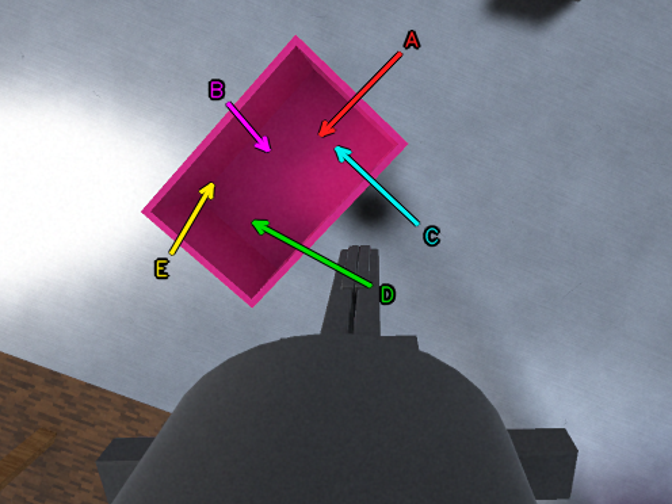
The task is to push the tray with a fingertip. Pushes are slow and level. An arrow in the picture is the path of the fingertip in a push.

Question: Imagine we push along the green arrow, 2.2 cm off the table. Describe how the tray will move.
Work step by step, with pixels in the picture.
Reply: The push goes from [370, 285] to [254, 222].
In the picture, it goes mostly left.
The center of mass is at [288, 174].
The push's line passes below the center of mass.
Pushing left, below the center of mass, turns it clockwise.
Answer: It slides, and turns clockwise by about 30° (seen from above).
